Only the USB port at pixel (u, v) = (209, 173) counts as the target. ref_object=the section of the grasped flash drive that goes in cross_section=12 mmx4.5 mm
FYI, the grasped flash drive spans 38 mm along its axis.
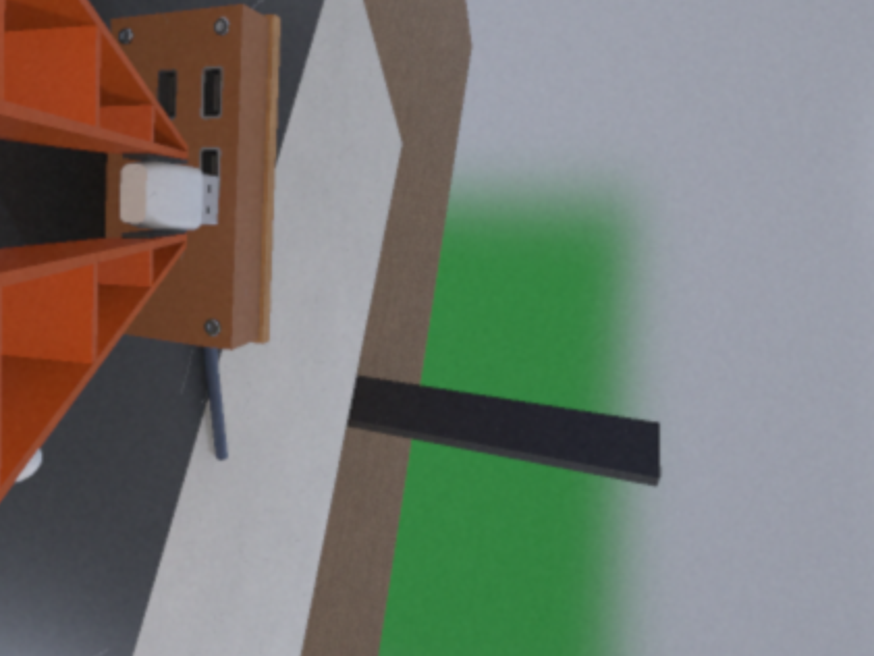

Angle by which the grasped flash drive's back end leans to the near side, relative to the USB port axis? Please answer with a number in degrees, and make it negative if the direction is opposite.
1.8
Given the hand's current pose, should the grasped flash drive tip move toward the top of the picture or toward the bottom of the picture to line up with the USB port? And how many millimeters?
Up, 7.0 mm
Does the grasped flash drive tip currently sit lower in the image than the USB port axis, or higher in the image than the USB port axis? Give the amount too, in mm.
Lower, 7.0 mm
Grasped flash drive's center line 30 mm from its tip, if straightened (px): [148, 200]
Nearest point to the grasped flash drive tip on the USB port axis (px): [199, 172]
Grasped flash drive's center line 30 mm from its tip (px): [151, 195]
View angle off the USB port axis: 27.2 deg
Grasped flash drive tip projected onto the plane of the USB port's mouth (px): [219, 200]
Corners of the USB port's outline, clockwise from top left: [201, 149], [218, 149], [216, 197], [200, 196]
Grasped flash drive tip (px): [210, 200]
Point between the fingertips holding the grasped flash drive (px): [175, 196]
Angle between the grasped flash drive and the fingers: 9.6 deg
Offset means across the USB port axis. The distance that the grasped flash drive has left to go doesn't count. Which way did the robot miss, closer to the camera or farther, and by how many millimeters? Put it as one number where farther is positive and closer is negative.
-3.3 mm
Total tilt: 2.8 deg
